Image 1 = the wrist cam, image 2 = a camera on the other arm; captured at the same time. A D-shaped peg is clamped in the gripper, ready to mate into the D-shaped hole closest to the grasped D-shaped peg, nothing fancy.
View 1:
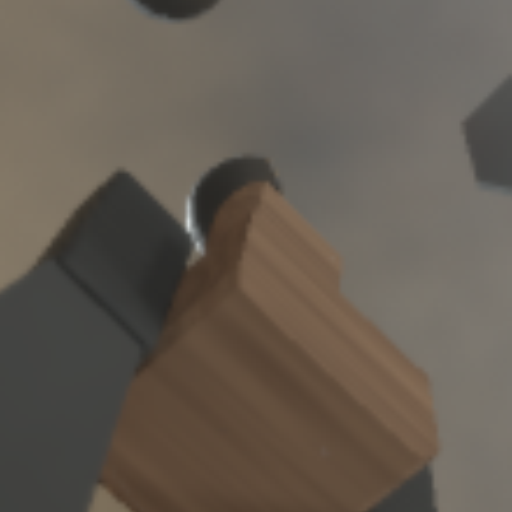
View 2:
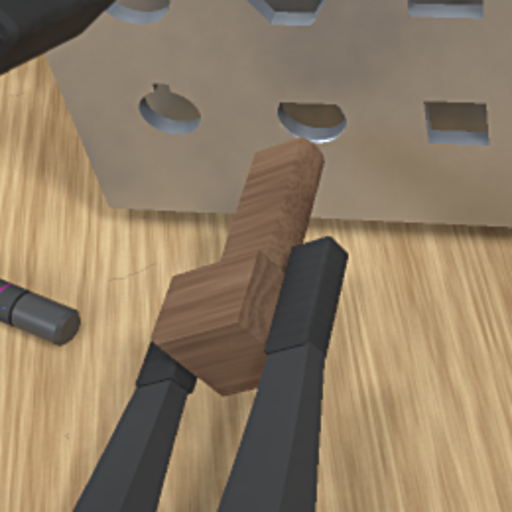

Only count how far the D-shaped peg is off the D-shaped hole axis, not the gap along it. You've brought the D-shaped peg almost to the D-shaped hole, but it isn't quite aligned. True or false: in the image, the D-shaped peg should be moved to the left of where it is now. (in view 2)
False
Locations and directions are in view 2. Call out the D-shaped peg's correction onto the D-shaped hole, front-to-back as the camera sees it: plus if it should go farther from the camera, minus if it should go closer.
+4.2 mm
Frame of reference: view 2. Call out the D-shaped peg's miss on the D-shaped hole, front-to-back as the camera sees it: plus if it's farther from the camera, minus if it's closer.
-4.2 mm
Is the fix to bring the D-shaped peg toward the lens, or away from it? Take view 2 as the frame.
Away from the lens, 4.2 mm.
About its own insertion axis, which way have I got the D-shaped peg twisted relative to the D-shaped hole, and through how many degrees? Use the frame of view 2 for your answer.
Counterclockwise, through 28 degrees.
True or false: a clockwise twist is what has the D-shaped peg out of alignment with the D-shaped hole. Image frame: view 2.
False
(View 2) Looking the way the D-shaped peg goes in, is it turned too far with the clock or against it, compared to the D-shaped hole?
Against it
